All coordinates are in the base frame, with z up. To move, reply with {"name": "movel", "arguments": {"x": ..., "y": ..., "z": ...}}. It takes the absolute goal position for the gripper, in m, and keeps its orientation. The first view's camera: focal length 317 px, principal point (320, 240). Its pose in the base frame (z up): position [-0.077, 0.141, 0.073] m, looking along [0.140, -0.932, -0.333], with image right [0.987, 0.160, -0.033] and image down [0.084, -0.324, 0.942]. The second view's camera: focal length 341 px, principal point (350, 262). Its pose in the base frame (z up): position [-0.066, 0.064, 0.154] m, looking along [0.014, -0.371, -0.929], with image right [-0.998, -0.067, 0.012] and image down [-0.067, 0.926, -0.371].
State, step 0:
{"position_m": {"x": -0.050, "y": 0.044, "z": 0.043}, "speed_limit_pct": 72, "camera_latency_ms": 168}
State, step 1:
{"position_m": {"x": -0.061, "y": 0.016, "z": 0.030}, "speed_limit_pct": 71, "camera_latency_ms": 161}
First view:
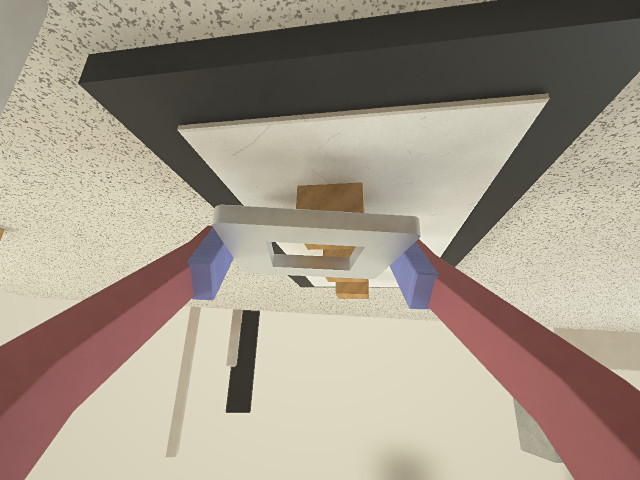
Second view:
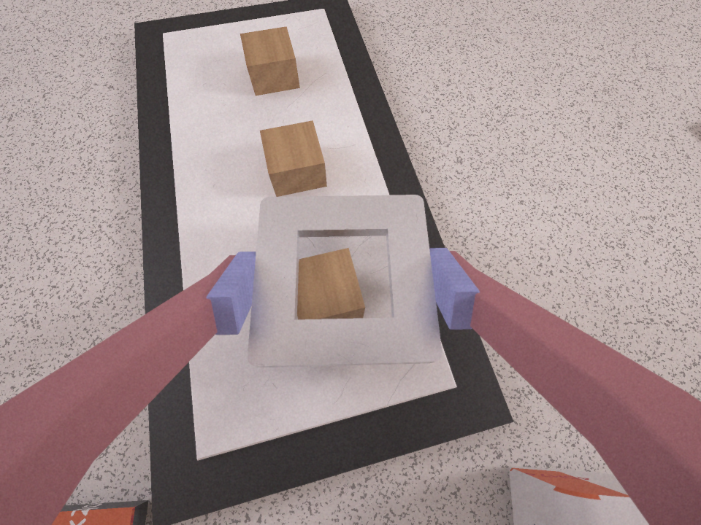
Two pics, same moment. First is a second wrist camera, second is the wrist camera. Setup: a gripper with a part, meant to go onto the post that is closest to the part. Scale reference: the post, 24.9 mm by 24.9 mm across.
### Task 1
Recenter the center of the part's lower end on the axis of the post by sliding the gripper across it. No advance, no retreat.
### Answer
{"name": "movel", "arguments": {"x": -0.054, "y": 0.019, "z": 0.030}}
